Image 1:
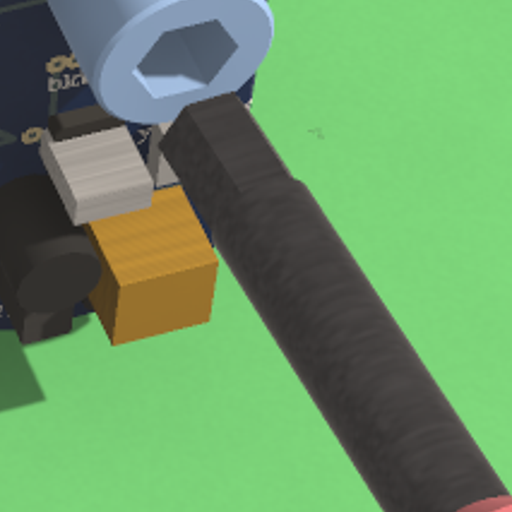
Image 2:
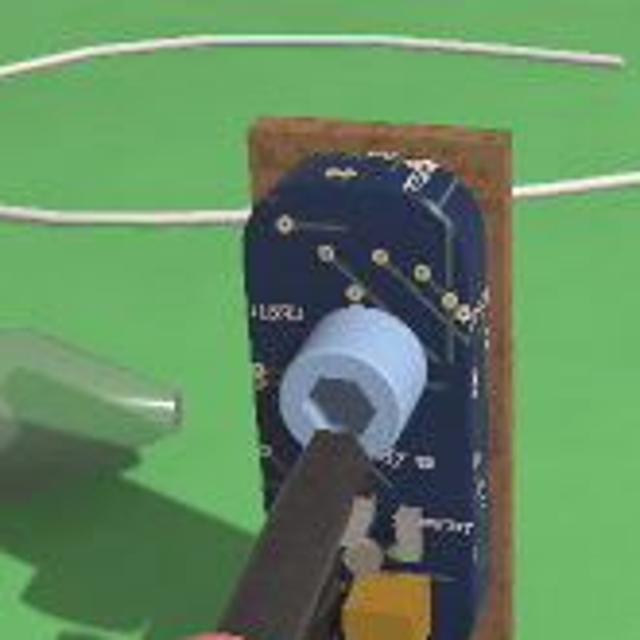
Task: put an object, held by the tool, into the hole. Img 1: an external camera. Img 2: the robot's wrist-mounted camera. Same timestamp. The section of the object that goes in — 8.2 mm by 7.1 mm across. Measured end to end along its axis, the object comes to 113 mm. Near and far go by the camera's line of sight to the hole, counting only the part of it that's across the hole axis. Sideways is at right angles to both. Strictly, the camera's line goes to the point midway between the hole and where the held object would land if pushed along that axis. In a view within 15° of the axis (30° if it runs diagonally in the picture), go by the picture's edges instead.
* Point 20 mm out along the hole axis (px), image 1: [286, 251]

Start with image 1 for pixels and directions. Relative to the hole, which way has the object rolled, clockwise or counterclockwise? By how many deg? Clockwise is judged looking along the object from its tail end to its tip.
0°
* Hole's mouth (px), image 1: [185, 59]
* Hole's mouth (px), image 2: [339, 408]
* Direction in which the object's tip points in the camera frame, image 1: [-0.36, -0.72, 0.59]
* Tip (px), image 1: [202, 126]

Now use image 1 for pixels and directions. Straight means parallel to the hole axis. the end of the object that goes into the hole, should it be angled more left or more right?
right

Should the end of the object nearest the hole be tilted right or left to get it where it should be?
right
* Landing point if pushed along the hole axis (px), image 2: [345, 441]
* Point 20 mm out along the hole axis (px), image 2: [284, 502]

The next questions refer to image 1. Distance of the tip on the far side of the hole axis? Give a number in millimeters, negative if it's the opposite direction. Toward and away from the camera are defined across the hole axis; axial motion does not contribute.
4.0

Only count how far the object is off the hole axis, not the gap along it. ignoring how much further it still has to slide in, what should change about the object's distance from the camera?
make it closer
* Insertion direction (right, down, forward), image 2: [0.19, -0.60, 0.78]
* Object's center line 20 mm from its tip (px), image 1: [321, 310]
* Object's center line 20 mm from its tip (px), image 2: [294, 551]
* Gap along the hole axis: 3.4 mm
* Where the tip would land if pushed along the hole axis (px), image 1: [186, 94]
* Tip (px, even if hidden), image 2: [336, 456]
